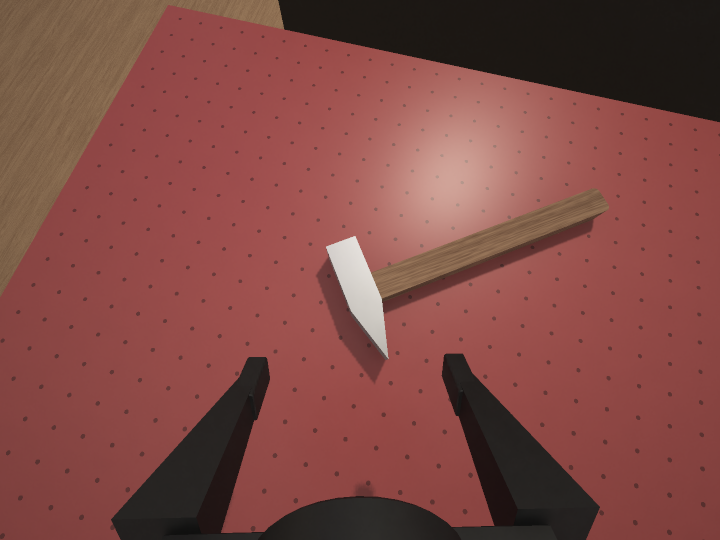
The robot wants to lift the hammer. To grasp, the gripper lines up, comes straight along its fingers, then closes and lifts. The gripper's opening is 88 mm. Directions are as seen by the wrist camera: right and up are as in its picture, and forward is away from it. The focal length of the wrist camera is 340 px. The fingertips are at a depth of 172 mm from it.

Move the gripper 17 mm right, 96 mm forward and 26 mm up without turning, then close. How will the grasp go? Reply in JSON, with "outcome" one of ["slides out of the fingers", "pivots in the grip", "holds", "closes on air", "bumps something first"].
{"outcome": "slides out of the fingers"}
